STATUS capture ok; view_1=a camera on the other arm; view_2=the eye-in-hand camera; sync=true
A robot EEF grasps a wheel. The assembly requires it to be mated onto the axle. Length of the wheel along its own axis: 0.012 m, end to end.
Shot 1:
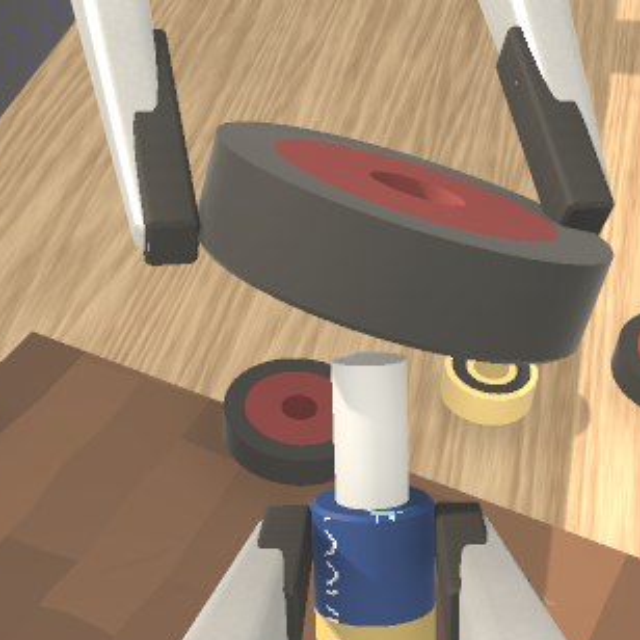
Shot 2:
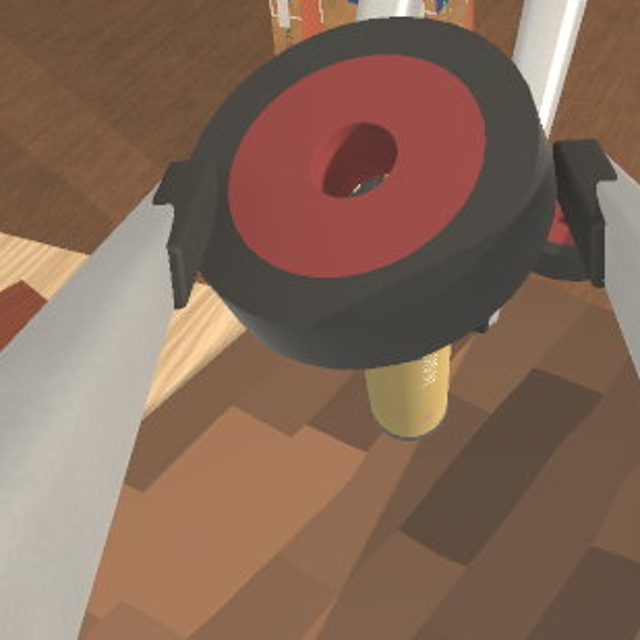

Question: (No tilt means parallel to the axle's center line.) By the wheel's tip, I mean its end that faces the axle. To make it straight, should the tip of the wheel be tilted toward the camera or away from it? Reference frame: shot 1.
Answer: The tip should be tilted 7° toward the camera.

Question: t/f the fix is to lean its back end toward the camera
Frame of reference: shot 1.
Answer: false

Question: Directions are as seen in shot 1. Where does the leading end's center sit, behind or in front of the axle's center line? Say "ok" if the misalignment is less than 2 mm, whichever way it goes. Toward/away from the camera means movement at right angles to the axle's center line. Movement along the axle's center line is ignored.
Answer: ok

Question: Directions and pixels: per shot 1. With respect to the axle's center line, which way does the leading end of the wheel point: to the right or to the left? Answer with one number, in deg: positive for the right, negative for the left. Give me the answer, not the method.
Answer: -18

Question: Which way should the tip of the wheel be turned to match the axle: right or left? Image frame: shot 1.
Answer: Right

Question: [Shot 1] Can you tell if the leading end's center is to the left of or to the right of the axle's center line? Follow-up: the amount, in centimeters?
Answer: Right, 0.25 cm

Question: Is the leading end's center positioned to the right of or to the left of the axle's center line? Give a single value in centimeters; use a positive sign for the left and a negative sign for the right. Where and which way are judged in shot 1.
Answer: -0.25
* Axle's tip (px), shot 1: (368, 358)
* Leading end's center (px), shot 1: (388, 284)
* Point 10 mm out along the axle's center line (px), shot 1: (366, 276)
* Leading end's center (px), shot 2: (381, 210)
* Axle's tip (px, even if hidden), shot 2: (400, 242)
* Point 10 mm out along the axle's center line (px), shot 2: (399, 214)
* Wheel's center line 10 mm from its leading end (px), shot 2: (358, 167)
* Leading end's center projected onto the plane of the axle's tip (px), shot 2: (383, 235)
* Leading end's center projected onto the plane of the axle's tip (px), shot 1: (389, 359)
